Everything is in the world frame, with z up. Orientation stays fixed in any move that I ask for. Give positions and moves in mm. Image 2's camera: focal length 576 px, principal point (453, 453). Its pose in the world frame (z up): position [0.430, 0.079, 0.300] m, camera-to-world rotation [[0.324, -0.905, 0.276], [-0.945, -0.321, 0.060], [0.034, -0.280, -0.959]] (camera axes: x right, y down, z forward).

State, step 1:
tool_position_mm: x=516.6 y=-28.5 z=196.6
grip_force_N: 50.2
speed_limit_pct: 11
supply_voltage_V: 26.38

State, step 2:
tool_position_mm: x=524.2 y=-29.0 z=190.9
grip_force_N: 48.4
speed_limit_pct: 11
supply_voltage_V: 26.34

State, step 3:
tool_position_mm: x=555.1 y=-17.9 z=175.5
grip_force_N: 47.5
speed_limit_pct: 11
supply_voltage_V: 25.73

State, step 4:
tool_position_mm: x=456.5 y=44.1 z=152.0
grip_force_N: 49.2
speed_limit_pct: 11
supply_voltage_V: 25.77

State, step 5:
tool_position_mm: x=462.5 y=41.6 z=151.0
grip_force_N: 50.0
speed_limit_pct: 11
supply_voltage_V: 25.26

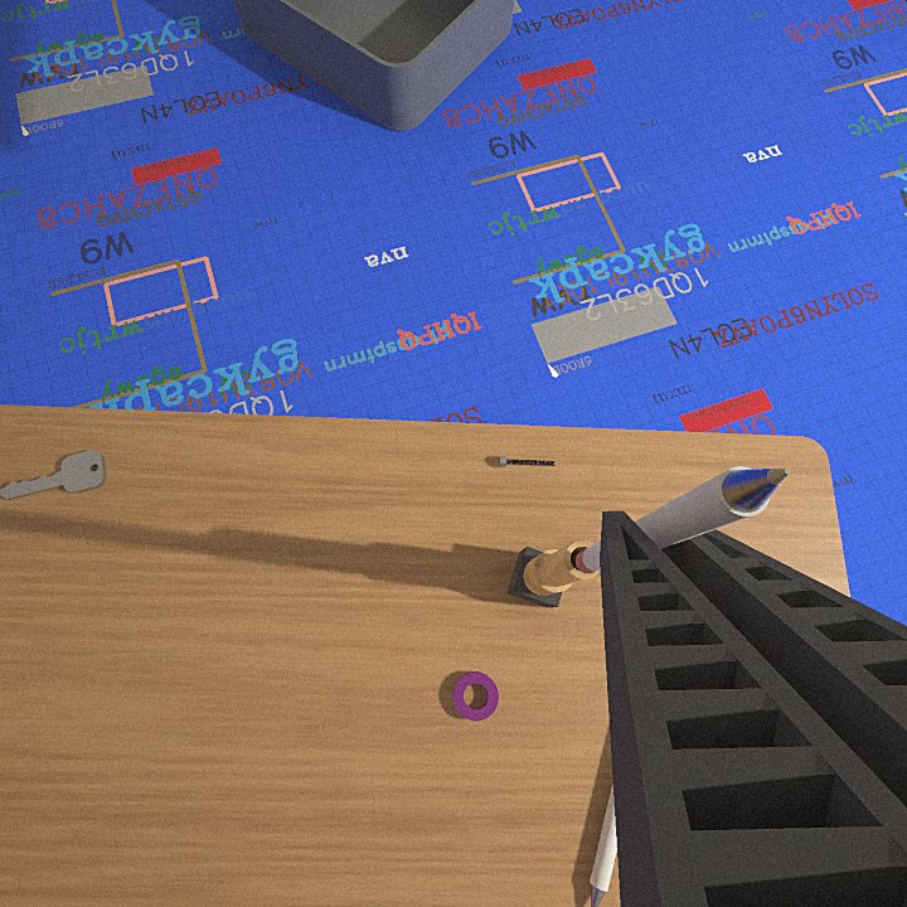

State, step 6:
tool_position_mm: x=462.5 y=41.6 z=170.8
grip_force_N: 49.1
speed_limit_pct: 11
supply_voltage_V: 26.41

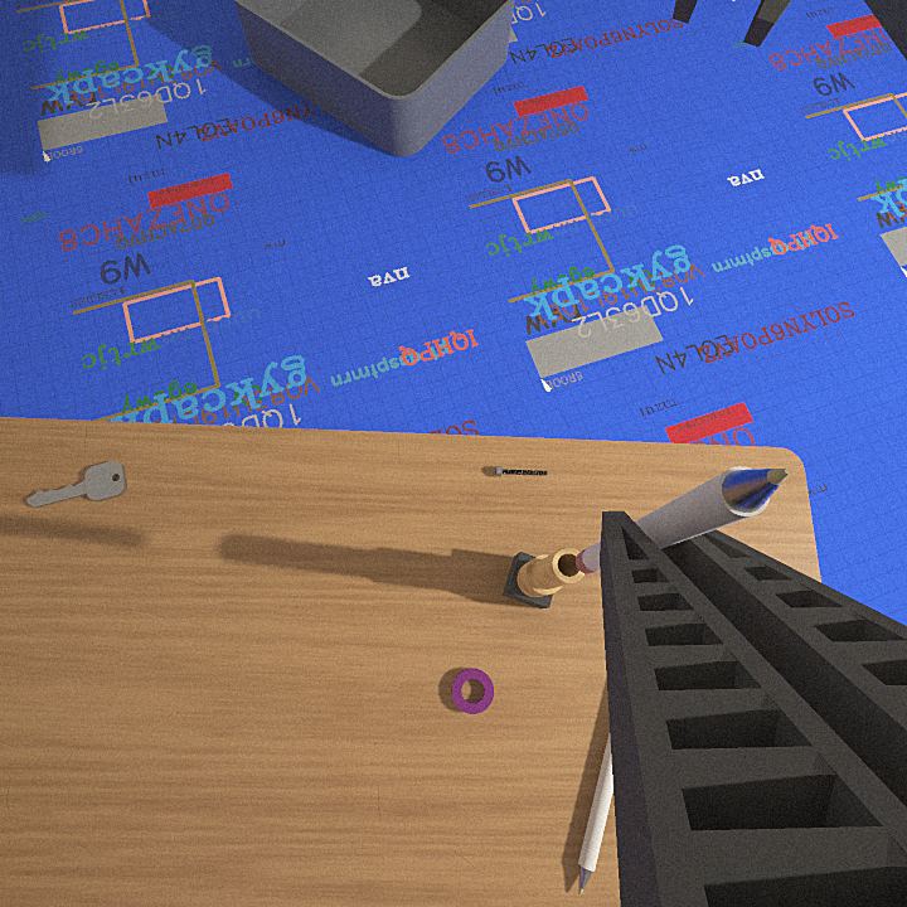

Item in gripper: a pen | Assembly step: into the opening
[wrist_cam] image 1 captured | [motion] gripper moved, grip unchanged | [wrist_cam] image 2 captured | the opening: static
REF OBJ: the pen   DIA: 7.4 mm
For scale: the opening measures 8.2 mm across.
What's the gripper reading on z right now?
170.8
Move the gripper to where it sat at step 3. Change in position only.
x=92.6 y=-59.5 z=4.7
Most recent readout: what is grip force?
49.1 N
